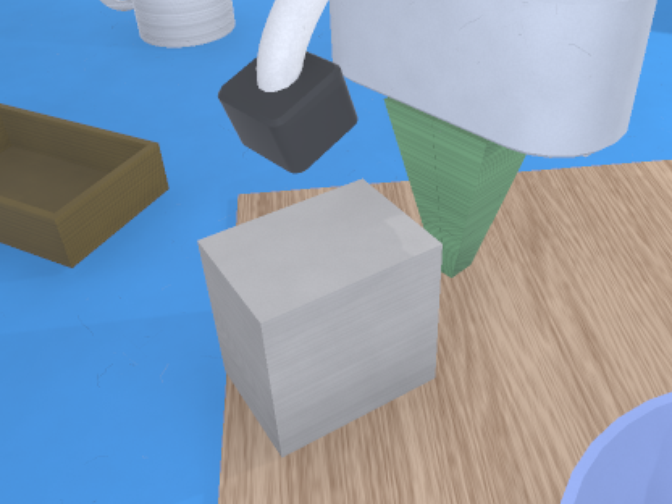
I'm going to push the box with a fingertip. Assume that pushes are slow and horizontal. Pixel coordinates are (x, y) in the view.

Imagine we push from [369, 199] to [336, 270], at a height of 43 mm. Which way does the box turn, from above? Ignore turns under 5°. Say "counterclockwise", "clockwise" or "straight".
clockwise
